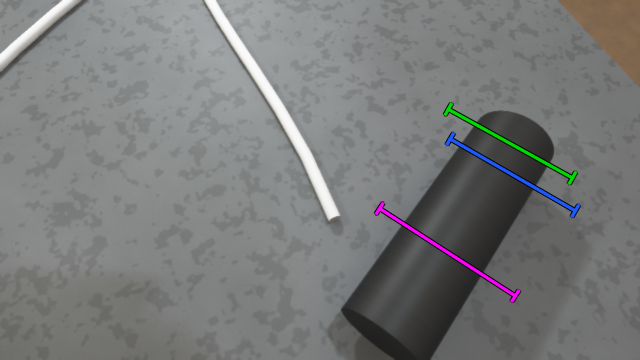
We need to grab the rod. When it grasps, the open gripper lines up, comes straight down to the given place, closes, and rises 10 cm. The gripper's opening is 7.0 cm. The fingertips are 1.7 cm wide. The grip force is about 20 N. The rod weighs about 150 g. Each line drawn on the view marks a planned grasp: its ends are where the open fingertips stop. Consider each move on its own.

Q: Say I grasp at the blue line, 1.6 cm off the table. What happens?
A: It's held firmly, and lifts cleanly.

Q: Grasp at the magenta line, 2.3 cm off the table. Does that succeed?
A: Yes.
